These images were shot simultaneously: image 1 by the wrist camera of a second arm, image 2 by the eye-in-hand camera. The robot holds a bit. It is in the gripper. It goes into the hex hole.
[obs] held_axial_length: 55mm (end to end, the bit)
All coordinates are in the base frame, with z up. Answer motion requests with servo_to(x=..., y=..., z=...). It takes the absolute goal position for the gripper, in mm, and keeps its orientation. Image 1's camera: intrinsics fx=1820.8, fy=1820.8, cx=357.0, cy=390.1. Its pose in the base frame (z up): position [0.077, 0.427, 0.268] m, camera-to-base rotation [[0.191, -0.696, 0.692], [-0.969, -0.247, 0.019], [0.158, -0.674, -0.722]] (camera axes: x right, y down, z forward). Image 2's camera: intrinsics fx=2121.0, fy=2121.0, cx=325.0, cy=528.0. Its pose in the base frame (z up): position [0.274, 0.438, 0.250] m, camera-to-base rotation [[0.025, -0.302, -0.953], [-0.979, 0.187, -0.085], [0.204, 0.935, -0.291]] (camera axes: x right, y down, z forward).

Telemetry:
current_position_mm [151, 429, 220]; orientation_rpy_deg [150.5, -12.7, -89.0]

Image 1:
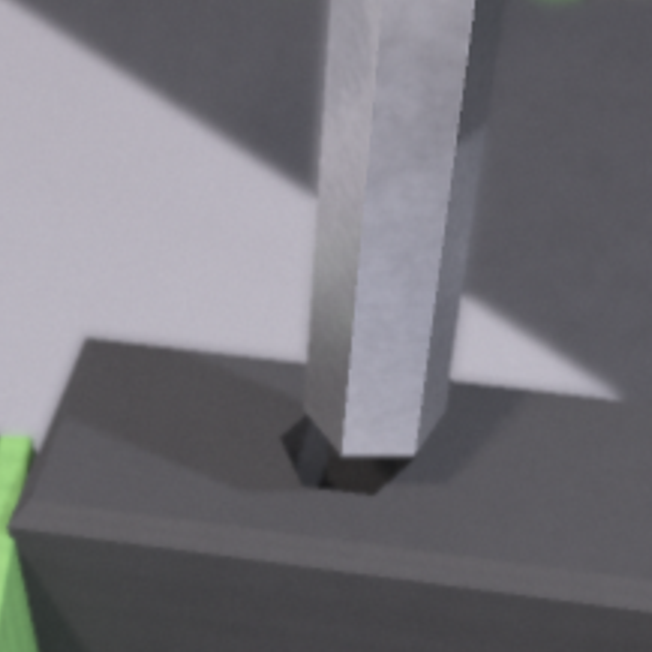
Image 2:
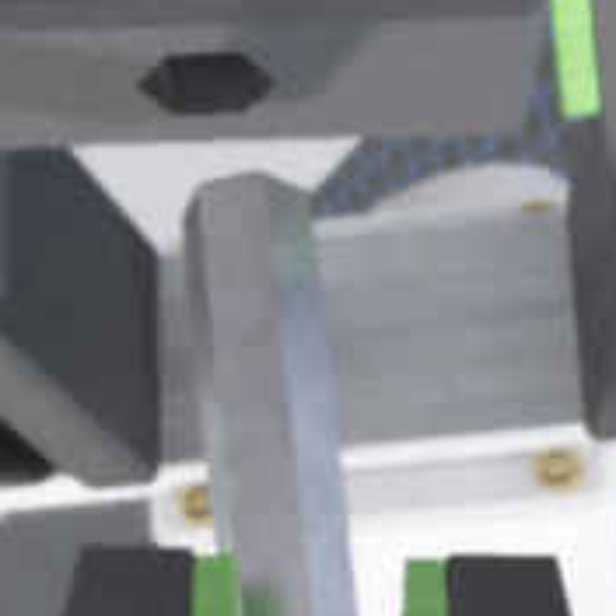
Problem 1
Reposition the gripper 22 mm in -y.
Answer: servo_to(x=151, y=407, z=220)

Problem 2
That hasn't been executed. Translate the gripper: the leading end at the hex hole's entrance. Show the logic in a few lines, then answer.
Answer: Now at [151, 429, 220]
Move by [3, 1, -7]
x: 151 + 3 = 154
y: 429 + 1 = 430
z: 220 - 7 = 213
=> servo_to(x=154, y=430, z=213)
